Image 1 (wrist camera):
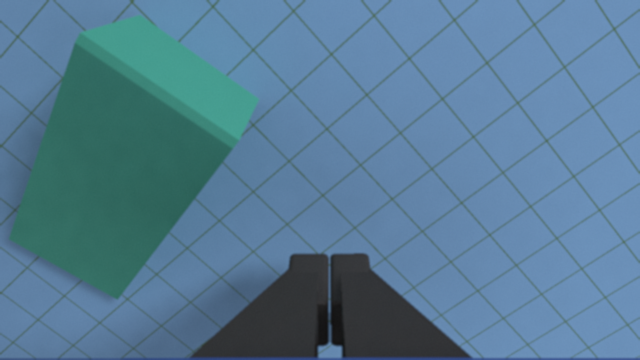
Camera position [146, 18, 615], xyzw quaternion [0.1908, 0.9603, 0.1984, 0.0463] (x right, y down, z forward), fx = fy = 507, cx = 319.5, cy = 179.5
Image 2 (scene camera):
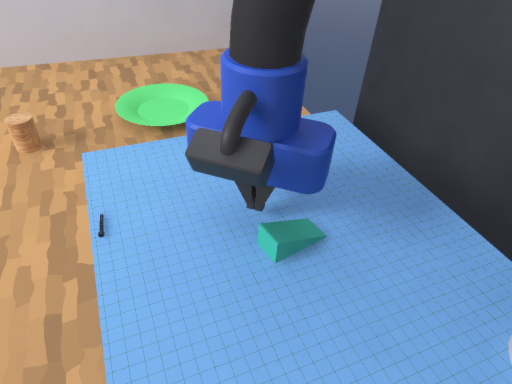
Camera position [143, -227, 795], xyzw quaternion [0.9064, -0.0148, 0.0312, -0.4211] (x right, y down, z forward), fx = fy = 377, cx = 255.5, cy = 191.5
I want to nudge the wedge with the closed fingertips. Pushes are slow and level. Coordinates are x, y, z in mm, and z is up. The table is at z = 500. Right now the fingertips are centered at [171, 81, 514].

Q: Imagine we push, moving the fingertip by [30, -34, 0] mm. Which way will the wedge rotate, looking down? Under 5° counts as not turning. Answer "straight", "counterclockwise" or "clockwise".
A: clockwise

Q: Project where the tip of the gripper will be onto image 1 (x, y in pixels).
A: [146, 195]

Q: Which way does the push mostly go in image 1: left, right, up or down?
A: left
